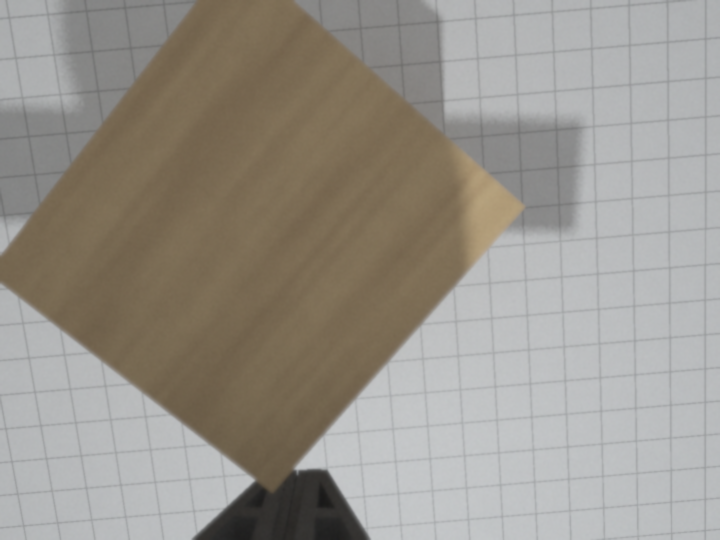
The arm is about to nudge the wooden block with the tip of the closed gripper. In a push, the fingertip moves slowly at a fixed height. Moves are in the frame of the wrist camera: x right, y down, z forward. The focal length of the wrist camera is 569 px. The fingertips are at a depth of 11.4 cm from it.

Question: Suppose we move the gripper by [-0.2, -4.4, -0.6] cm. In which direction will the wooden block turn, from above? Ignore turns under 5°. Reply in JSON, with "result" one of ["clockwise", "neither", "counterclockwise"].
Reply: {"result": "neither"}

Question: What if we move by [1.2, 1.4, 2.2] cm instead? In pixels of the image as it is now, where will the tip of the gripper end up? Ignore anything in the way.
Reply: [357, 519]

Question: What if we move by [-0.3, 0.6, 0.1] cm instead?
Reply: [282, 525]

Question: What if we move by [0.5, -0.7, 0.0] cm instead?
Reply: [324, 460]

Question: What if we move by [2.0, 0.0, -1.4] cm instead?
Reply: [401, 528]
